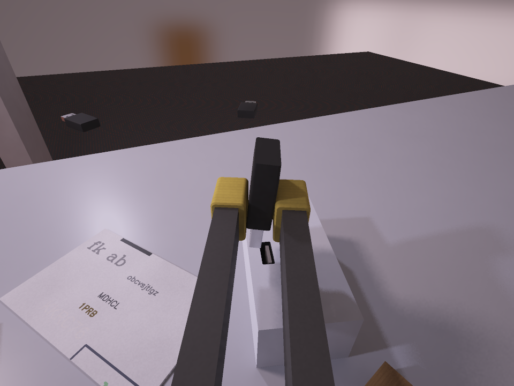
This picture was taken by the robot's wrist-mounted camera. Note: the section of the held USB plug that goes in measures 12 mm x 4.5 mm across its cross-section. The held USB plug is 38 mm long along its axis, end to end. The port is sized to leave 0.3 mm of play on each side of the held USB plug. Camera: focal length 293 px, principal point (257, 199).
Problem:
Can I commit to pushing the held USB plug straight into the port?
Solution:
Not yet. Swing the held USB plug's tail end 5° left, pivoting on its tip. Roll it 9° counterclockwise, as seen from its tail end. Move the held USB plug 4.8 mm right and 0.7 mm away from the camera. Then slide it straight in.
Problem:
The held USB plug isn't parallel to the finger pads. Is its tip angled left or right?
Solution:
left
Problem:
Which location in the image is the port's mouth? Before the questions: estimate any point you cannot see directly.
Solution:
(266, 252)
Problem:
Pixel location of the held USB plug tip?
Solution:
(255, 237)
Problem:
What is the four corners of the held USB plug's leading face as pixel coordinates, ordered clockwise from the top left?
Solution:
(250, 226), (261, 227), (260, 248), (248, 247)
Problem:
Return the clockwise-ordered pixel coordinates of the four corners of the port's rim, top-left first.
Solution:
(258, 242), (270, 241), (275, 263), (262, 264)
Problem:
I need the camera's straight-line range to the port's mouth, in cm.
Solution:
12.3 cm
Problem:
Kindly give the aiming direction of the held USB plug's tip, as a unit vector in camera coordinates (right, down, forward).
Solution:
[-0.11, 0.79, 0.60]
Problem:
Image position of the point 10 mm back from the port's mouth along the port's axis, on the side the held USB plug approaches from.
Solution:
(267, 234)
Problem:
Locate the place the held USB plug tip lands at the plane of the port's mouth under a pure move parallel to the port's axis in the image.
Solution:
(255, 253)
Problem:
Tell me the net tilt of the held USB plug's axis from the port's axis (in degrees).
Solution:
5°
